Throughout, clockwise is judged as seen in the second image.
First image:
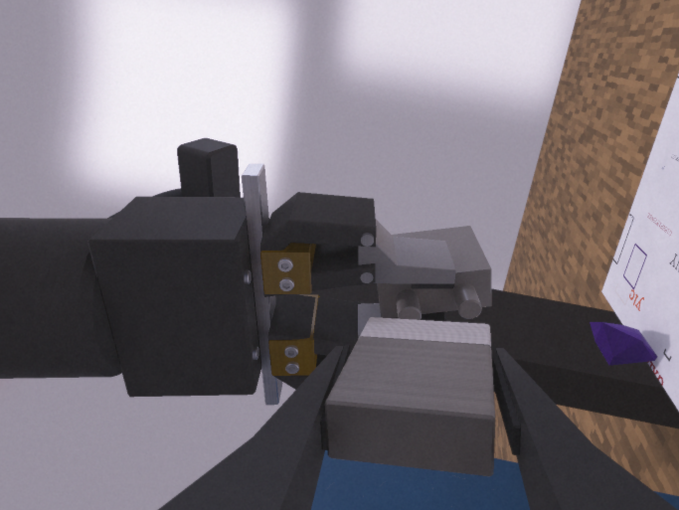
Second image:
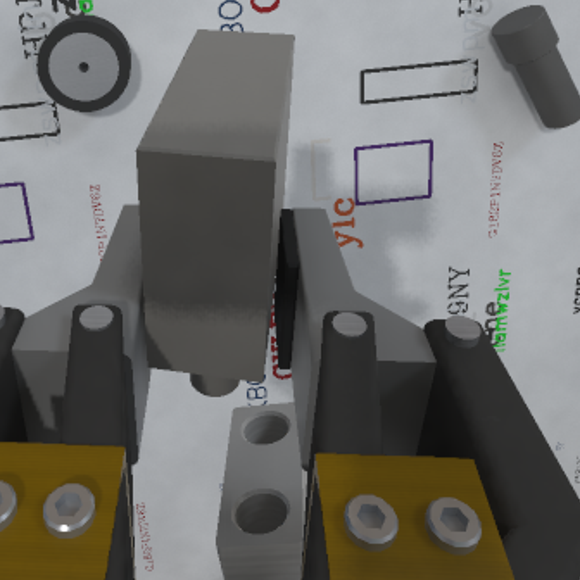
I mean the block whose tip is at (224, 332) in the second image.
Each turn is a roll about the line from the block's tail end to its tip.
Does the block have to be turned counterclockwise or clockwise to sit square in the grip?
counterclockwise

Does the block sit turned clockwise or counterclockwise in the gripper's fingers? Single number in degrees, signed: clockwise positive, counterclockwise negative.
7.5
